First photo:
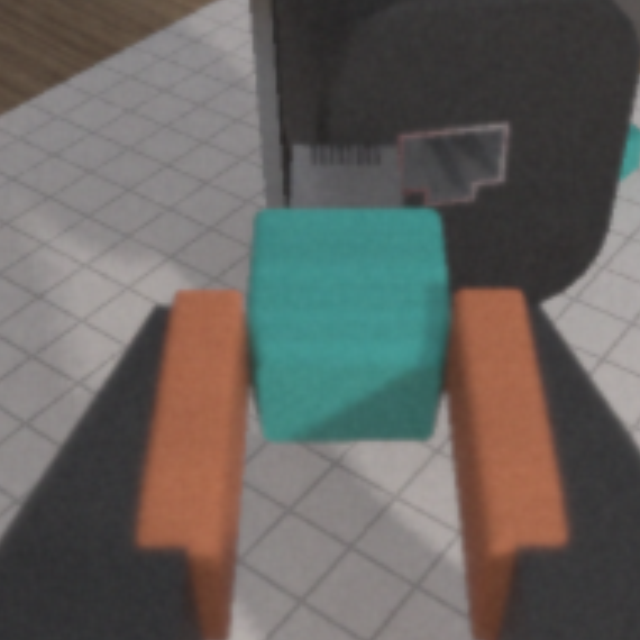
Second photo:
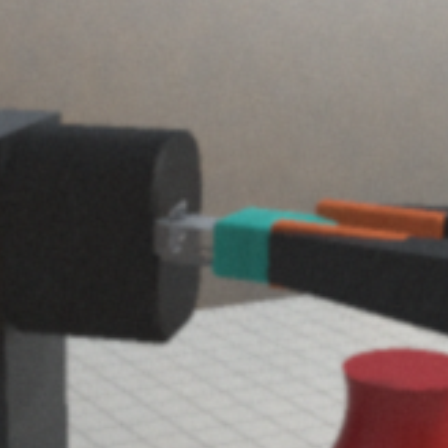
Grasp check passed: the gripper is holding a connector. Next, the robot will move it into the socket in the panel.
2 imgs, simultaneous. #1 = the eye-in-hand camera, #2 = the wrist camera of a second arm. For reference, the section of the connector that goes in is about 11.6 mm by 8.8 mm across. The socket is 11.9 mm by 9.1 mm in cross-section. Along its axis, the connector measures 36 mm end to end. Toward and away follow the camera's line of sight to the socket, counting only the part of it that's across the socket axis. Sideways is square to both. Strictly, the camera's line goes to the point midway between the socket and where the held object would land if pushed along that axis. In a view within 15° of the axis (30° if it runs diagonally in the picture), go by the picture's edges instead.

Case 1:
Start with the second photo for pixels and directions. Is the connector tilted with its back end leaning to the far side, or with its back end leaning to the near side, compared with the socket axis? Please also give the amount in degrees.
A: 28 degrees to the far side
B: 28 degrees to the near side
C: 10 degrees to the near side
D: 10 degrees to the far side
C

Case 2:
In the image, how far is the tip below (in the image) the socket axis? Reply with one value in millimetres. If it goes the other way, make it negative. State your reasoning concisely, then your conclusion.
Tip at (165, 232), socket at (177, 224)
Gap along the axis ≈ 1.2 mm
Pushed straight in, it lands at (160, 232)
Its miss has a component of 8.9 px toward the bottom of the picture
Scale that way ≈ 4.63 px/mm
Offset = 8.9 / 4.63 = 1.9 mm
Answer: 1.9

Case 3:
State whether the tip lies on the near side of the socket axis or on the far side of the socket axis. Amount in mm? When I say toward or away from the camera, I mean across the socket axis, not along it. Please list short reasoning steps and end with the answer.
The second photo: tip at (165, 232), socket at (177, 224)
The first photo: tip at (345, 169), socket at (452, 159)
Let g be the gap along the axis, d the offset away from the second photo's camera, and s the offset downward in the second photo
s ≈ 1.9 mm
In the second photo it looks -2.3 mm out along the axis: 0.96 g + 0.27 d = -2.3
In the first photo it looks -11.3 mm across the axis (right is positive): 0.79 d - 0.61 s = -11.3
Solving: g = 1.2 mm, d = -12.8 mm
Answer: 12.8 mm to the near side
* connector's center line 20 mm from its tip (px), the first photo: (346, 284)
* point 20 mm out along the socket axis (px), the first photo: (502, 263)
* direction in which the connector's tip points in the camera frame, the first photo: [-0.02, -0.71, 0.70]
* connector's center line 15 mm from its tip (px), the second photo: (229, 241)
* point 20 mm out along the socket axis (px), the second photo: (264, 230)
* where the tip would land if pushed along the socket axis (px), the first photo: (343, 163)
